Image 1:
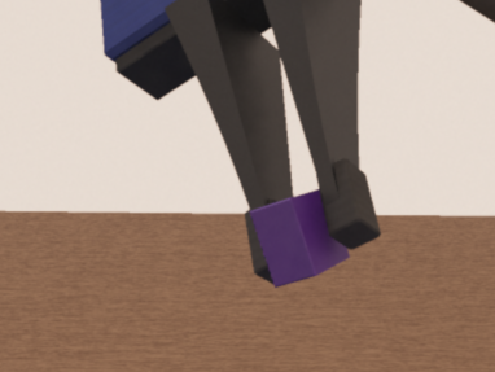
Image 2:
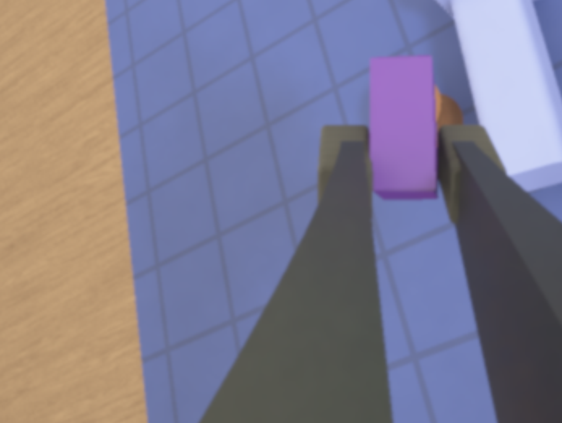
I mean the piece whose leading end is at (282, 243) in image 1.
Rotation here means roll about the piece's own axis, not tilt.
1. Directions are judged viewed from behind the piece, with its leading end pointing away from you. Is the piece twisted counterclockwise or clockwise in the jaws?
Counterclockwise
